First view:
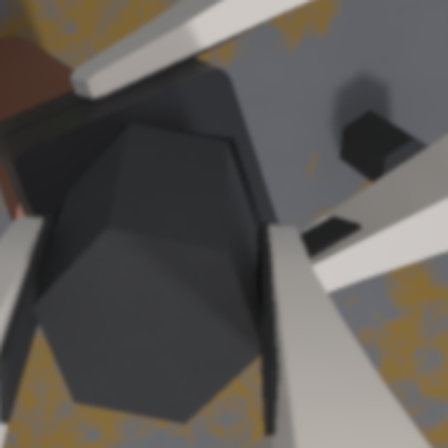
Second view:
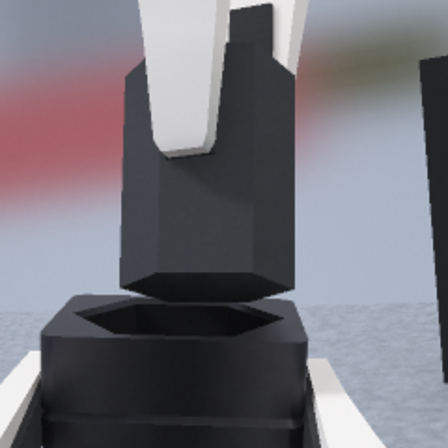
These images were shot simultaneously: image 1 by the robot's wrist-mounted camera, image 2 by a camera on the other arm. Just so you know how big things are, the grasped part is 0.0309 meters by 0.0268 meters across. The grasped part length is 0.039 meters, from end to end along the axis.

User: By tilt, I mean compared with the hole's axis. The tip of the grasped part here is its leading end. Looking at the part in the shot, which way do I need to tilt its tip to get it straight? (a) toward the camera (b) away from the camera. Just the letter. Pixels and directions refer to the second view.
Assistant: b
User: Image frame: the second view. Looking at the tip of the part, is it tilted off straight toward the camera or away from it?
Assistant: Toward
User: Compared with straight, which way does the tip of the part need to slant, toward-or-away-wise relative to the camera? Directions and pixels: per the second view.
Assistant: Away from the camera
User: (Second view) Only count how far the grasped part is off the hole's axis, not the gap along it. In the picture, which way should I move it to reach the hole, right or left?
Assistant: left
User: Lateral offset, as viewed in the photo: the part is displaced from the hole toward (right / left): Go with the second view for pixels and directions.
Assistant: Right
